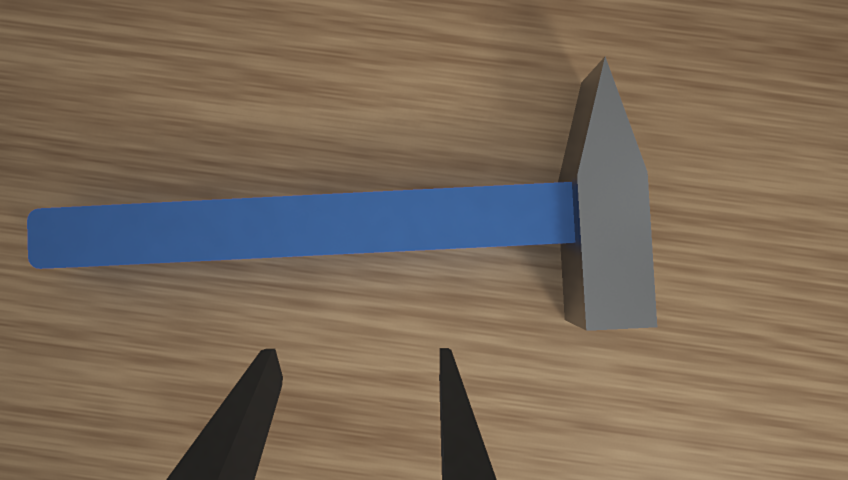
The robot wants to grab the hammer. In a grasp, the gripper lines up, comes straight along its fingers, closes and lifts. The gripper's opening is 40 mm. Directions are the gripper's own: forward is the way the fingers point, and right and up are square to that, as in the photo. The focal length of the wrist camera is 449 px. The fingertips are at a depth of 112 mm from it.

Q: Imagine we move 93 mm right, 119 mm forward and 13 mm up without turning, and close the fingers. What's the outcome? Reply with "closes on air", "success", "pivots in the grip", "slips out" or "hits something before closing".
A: success

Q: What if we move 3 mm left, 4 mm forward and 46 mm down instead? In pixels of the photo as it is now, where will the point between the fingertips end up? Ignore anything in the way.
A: [363, 452]

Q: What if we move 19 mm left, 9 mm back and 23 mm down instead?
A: [291, 447]

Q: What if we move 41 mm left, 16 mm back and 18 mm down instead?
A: [190, 465]
